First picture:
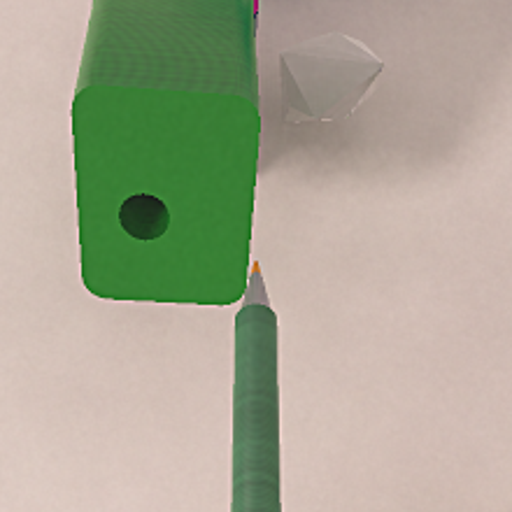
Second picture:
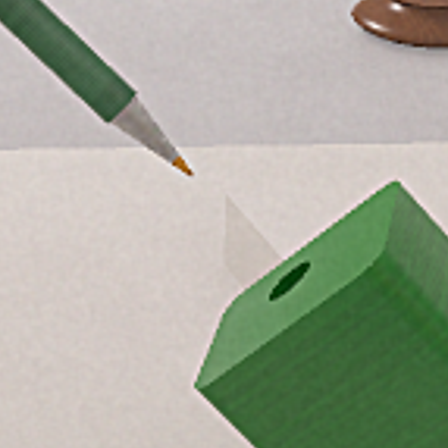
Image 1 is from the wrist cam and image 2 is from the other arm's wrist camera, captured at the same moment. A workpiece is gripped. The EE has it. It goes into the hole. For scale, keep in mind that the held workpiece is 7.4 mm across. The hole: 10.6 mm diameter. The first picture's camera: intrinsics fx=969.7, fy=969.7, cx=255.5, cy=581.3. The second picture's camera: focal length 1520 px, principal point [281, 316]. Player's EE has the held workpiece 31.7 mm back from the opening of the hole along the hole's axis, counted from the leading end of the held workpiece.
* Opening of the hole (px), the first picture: [144, 217]
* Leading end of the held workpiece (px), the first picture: [256, 262]
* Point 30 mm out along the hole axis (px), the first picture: [137, 301]
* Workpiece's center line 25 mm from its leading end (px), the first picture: [256, 355]
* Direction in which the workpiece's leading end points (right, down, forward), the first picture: [0.00, -0.81, 0.58]
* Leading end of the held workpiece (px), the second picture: [192, 175]
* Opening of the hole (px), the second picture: [289, 280]
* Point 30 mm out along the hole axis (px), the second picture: [182, 167]
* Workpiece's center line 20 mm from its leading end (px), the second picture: [106, 93]
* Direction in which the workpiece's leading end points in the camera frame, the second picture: [0.71, 0.67, 0.22]
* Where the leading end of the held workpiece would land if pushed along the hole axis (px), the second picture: [315, 305]
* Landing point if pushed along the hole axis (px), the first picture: [252, 174]
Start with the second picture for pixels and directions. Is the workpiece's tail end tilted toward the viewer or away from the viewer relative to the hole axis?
Away
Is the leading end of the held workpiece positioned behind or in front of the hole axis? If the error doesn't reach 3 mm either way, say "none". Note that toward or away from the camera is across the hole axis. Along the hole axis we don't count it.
In front
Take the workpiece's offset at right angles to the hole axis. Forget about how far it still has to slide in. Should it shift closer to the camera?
No
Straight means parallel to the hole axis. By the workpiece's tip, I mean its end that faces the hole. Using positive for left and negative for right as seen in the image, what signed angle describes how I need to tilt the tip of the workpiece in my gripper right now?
3°
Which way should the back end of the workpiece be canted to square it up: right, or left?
It should be canted right.
